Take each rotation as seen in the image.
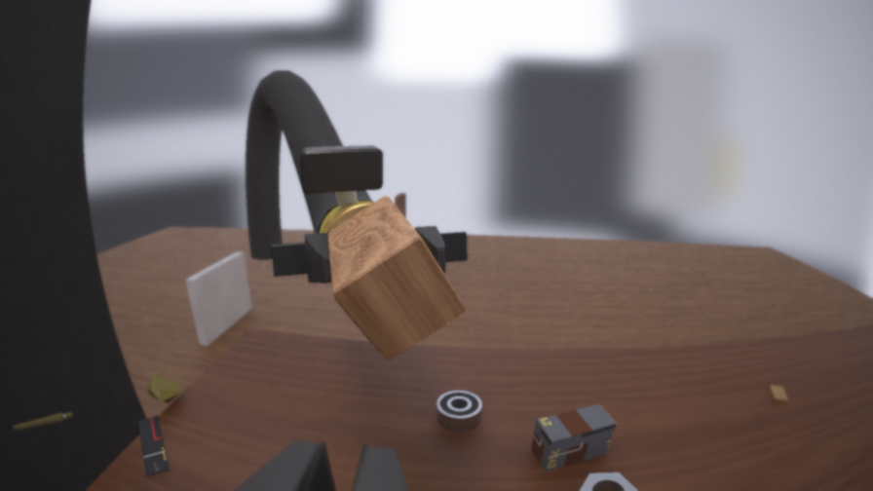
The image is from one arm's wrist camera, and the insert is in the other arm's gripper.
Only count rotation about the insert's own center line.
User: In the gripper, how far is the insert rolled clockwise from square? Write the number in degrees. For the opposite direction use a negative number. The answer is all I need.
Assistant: -31.4

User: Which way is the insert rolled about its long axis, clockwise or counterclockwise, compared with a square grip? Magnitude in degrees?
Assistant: 31.4° counterclockwise
